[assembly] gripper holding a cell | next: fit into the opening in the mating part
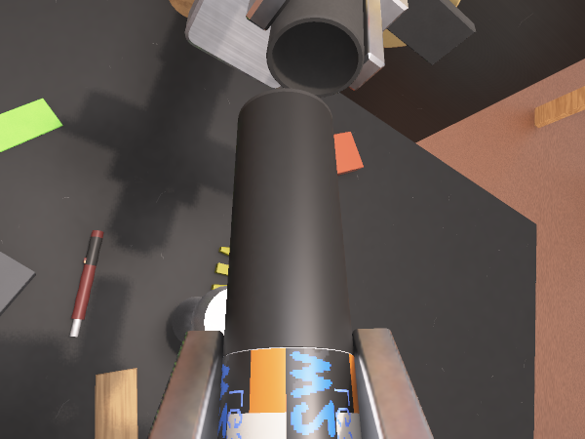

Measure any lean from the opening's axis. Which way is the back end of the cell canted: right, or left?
It's canted right.

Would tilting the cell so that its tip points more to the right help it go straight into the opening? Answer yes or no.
yes

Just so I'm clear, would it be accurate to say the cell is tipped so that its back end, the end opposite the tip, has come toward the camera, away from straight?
No

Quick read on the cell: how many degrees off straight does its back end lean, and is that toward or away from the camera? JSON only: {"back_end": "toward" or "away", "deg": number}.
{"back_end": "away", "deg": 2}

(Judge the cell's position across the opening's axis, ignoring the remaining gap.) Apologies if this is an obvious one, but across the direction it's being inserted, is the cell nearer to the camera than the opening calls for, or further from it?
further

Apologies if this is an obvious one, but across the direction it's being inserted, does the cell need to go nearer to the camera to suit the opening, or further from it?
nearer

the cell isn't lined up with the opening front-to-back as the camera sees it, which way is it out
back, away from the camera

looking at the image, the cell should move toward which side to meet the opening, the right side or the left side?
the right side
